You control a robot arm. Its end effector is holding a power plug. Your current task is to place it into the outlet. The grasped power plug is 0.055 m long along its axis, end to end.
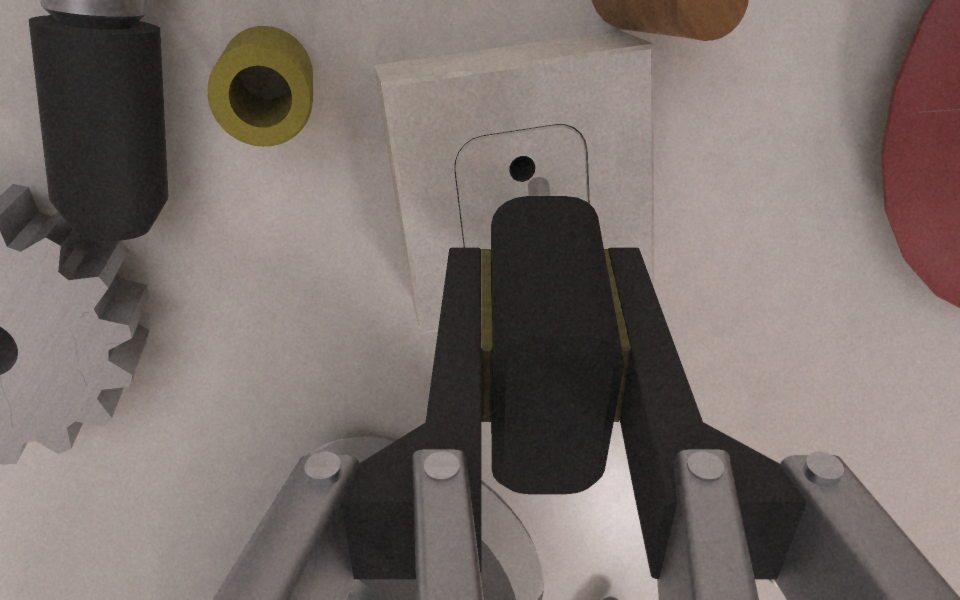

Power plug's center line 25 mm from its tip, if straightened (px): [570, 269]

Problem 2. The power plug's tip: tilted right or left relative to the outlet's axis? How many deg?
10° right

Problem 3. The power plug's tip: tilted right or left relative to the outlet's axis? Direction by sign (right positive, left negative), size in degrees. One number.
10
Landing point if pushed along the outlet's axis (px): [529, 212]
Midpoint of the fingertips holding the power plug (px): [542, 284]

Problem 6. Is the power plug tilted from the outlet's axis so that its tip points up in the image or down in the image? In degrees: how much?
17° up
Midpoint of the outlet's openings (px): [525, 211]

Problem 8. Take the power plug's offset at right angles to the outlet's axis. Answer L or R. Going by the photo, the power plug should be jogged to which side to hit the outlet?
L

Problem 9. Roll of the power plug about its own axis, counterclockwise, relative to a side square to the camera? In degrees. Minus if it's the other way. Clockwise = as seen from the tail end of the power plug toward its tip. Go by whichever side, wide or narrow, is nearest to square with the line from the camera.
-7

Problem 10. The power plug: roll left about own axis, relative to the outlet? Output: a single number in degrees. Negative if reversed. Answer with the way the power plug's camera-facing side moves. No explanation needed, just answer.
-4

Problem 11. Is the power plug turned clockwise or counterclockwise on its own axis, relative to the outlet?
Clockwise
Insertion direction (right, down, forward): [-0.19, -0.43, 0.88]
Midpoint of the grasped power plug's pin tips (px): [536, 222]

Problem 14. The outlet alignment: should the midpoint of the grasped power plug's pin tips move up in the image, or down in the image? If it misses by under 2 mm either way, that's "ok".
ok
